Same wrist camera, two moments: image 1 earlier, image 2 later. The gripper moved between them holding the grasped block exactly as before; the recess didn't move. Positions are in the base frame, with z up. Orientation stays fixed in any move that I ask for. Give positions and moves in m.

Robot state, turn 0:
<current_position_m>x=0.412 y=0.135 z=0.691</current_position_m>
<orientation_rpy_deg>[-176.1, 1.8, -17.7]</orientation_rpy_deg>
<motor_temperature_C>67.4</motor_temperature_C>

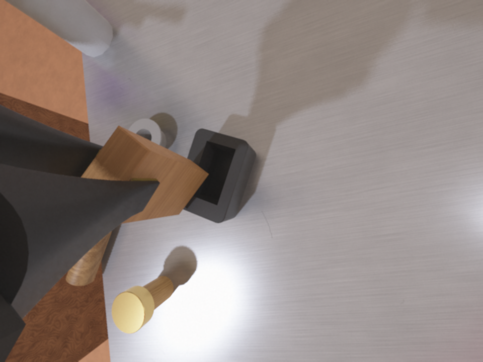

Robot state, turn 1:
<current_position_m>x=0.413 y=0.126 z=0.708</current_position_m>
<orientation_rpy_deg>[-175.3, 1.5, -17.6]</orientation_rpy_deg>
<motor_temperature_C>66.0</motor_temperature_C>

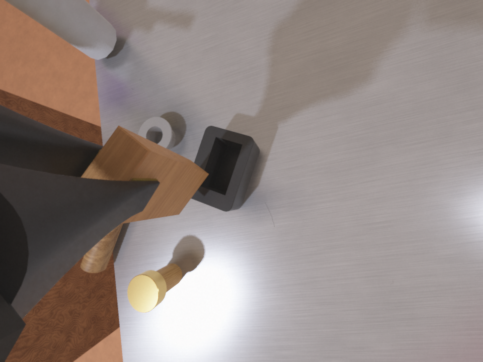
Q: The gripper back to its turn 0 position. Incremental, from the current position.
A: x=-0.001 y=0.009 z=-0.017

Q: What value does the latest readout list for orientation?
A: [-175.3, 1.5, -17.6]
